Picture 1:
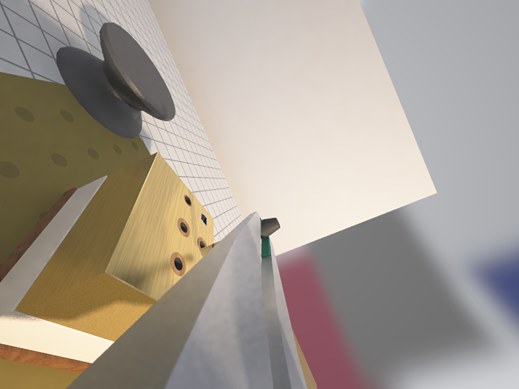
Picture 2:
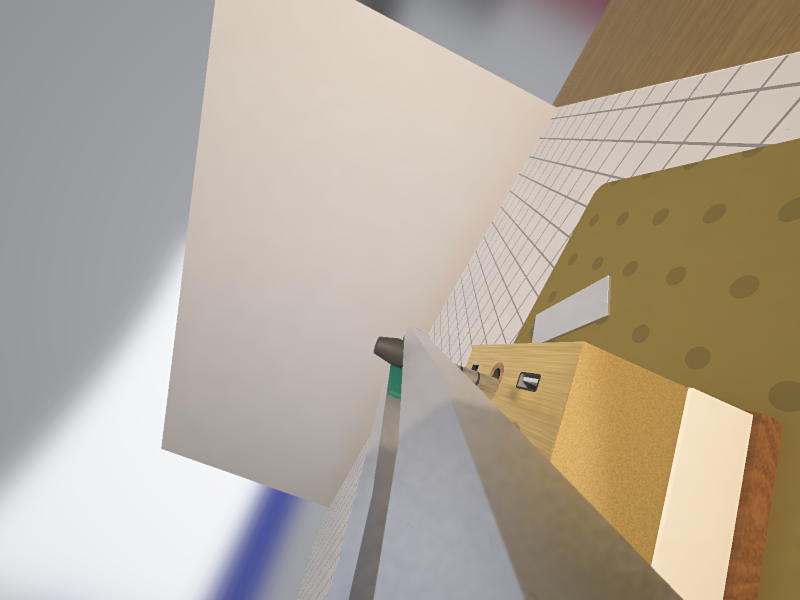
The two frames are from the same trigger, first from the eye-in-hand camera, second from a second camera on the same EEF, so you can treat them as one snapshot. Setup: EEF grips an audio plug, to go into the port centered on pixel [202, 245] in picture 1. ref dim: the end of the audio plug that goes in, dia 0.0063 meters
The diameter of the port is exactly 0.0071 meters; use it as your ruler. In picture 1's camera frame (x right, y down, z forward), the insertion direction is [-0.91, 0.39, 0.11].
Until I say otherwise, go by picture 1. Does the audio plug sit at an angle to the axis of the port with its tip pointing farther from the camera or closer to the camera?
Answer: farther
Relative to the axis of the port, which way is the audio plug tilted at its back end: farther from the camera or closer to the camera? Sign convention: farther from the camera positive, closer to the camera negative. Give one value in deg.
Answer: -4
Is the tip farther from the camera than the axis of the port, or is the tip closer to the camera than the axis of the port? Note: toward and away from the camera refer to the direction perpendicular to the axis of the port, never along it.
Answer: closer
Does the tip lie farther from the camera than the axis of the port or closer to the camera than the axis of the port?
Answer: closer
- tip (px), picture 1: [202, 253]
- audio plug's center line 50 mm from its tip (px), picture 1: [276, 223]
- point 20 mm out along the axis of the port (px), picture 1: [229, 234]
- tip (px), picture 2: [495, 386]
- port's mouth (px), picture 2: [495, 375]
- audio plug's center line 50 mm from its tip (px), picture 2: [379, 345]
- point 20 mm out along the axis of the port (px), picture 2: [455, 358]
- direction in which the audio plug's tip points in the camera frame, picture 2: [0.92, 0.35, 0.17]
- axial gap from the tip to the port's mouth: 4 mm
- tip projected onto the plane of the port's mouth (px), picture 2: [504, 390]
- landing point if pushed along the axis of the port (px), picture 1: [197, 255]
